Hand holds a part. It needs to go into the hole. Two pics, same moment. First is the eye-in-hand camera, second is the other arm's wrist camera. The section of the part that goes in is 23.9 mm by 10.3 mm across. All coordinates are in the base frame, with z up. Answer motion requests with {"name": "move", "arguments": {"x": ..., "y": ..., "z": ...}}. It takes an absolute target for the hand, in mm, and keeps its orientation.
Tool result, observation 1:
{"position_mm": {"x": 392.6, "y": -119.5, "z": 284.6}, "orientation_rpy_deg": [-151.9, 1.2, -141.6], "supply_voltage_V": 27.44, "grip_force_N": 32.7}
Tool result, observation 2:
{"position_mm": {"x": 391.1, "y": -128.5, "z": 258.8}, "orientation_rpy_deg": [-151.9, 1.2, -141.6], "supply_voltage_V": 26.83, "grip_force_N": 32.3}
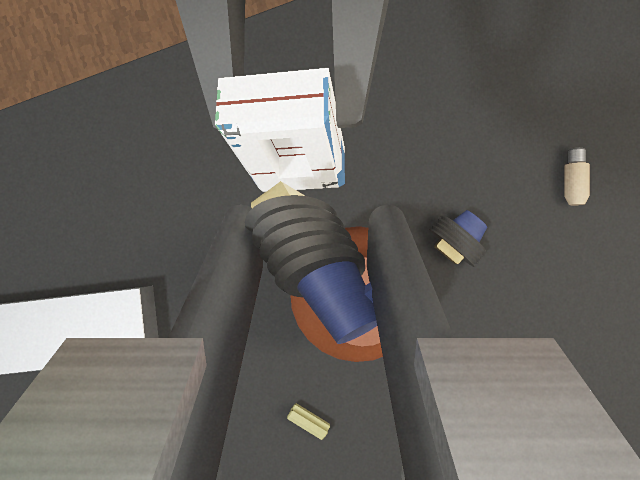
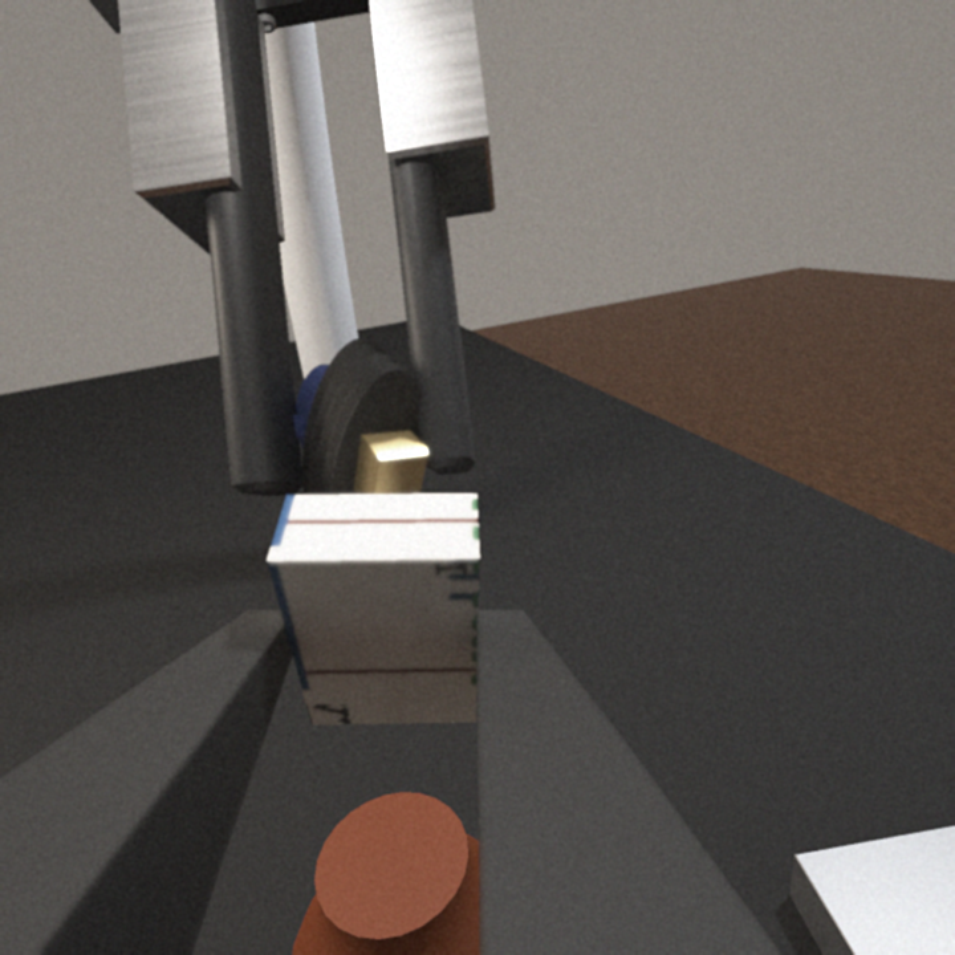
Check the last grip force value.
32.3 N

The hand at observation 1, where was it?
{"x": 392.6, "y": -119.5, "z": 284.6}
